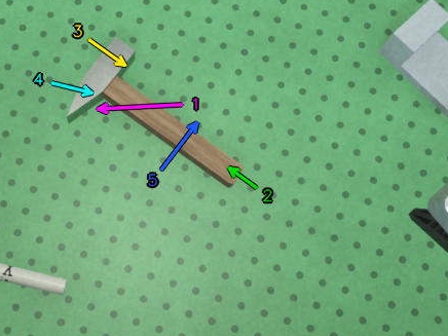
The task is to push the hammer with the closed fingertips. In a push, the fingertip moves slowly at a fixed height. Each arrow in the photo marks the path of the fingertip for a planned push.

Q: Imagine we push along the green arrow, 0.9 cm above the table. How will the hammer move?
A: It slides along with almost no turn.
